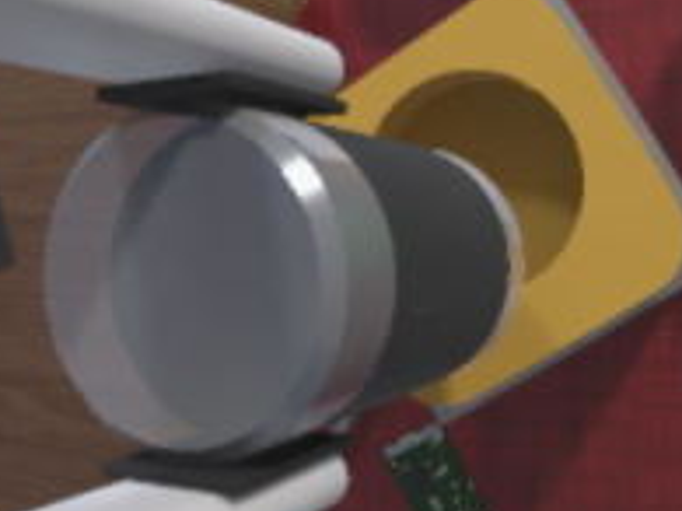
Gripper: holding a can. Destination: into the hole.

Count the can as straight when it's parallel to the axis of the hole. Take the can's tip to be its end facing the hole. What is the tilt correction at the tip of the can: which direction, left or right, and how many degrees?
Left, 6°

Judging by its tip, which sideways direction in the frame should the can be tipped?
Left

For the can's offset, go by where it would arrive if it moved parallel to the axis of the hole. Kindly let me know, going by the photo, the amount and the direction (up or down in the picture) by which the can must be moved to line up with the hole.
Up, 14.9 mm

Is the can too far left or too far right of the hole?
left
